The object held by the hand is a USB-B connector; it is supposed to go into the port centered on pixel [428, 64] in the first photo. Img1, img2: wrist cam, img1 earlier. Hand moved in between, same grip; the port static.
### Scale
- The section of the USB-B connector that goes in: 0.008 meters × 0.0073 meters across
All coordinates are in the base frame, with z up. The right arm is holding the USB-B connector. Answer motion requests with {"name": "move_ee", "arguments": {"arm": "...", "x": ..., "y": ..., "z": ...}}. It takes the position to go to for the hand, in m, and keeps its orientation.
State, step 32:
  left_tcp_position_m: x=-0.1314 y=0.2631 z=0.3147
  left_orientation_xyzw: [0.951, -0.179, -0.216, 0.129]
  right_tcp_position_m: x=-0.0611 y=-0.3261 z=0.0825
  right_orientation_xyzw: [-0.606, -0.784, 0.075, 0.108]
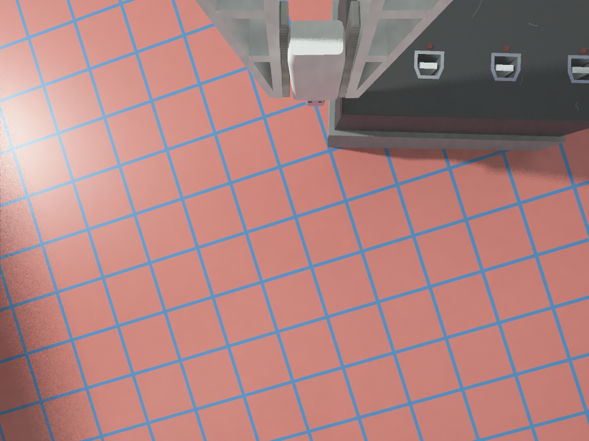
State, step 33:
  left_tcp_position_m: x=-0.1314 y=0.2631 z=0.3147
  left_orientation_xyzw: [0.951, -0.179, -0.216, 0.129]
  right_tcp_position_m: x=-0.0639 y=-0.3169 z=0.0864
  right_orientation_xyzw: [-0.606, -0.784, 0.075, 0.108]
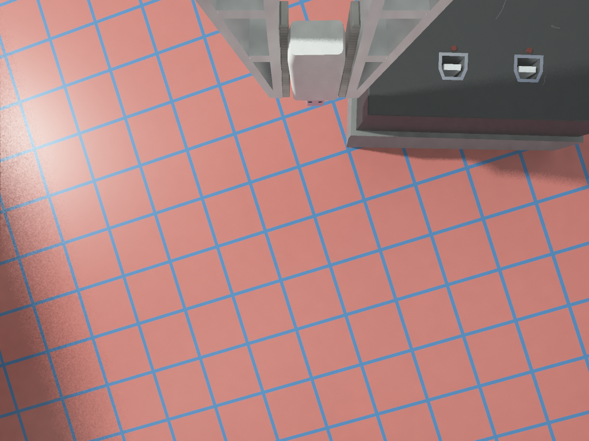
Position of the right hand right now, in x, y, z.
x=-0.0639 y=-0.3169 z=0.0864
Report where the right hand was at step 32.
x=-0.0611 y=-0.3261 z=0.0825
